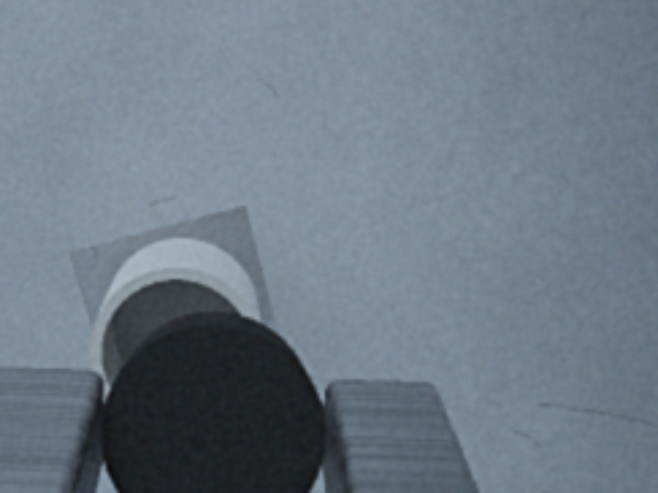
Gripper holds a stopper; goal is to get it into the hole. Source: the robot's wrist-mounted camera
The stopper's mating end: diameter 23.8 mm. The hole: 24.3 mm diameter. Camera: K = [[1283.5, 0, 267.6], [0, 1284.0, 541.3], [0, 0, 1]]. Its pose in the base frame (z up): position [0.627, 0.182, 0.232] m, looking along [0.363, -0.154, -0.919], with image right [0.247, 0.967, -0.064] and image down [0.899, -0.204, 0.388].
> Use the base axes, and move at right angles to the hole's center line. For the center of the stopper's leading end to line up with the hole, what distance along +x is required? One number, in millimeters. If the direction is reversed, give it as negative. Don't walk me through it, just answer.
4.4

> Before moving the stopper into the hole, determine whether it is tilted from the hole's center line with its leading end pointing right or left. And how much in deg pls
0°

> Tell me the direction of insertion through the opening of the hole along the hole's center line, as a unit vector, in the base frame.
[0.00, -0.10, -0.99]

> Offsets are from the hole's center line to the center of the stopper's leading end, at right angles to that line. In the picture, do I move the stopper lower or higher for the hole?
Move it lower in the picture.

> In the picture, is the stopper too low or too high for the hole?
It's too high in the picture.

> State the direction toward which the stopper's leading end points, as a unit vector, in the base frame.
[0.00, -0.10, -0.99]
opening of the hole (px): (177, 356)
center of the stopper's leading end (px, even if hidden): (214, 386)
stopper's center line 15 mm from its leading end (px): (214, 419)
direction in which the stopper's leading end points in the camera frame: [-0.04, -0.37, 0.93]

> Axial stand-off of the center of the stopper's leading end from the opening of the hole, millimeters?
Unclear when looking along the axis: probably 35 to 57 mm. A look from the side would help.
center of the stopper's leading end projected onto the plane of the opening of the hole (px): (215, 318)
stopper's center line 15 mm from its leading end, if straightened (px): (214, 419)
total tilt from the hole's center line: 0°
